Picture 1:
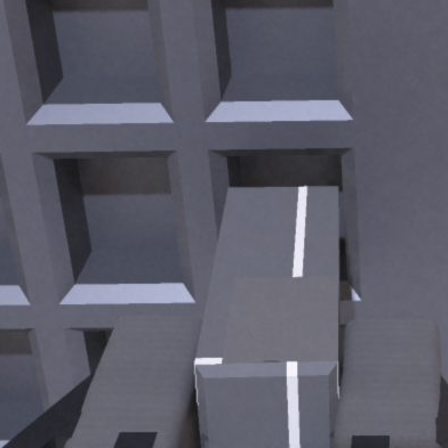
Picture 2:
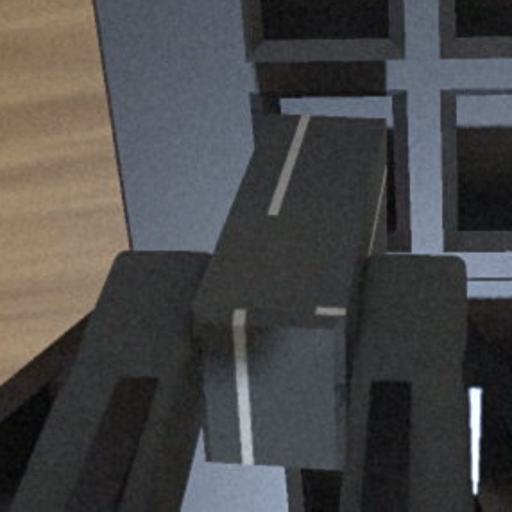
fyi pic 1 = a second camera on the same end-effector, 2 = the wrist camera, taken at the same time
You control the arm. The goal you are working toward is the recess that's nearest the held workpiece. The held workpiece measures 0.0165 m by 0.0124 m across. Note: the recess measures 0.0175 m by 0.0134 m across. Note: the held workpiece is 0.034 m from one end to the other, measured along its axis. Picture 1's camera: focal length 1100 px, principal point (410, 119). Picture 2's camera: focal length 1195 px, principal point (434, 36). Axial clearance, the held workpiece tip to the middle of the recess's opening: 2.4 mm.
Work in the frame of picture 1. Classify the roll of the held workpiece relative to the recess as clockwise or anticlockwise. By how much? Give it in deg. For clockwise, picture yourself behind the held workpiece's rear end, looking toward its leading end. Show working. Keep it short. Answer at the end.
Across its leading end, its midline runs from (240, 246) to (331, 244)
Matched to the recess, that would run from (240, 247) to (331, 243)
So it's rolled about 2° clockwise
Final answer: clockwise, 2°

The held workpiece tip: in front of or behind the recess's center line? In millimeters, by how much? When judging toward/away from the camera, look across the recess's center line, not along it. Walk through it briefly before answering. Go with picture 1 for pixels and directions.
Picture 1: leading end at (286, 245), recess at (287, 227)
Picture 2: leading end at (330, 179), recess at (333, 175)
Let g be the gap along the axis, d the offset away from picture 1's camera, and s the offset to the right in picture 1
s ≈ 0.3 mm
In picture 1 it looks 2.1 mm out along the axis: 0.52 g + 0.86 d = 2.1
In picture 2 it looks 0.5 mm out along the axis: 0.53 g - 0.85 d - 0.05 s = 0.5
Solving: g = 2.5 mm, d = 0.9 mm
Final answer: behind, 0.9 mm

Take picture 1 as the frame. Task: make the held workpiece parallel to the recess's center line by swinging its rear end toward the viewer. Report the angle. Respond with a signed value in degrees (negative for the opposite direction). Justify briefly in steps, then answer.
If it were straight, the held workpiece would be seen about 32° from end-on
It's seen about 31° from end-on
Its rear end leans 32 - 31 = 1° toward the viewer, so its leading end points away from the viewer
Final answer: -1

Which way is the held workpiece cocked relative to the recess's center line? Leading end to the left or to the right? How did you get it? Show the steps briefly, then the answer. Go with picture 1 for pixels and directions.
Leading end at (286, 245)
30 mm back along its center line: (272, 414)
If it were straight, that would be at (251, 416)
The difference has a component of 19.8 px to the right
At about 10.88 px/mm, that's 19.8 / 10.88 = 1.8 mm
Its rear end leans asin(1.8 / 30) = 3° that way, so its leading end points to the left
Final answer: left
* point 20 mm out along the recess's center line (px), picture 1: (266, 327)
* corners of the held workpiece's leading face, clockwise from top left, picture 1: (236, 190), (331, 189), (332, 297), (243, 299)
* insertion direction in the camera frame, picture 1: [0.00, -0.42, 0.91]
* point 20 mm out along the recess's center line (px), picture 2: (316, 286)
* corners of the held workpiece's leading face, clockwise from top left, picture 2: (278, 116), (379, 121), (379, 238), (283, 233)
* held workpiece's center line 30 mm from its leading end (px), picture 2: (278, 366)
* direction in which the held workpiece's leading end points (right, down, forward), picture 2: [0.07, -0.42, 0.90]
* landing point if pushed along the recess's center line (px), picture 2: (331, 167)
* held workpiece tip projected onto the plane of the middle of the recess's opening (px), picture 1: (288, 234)
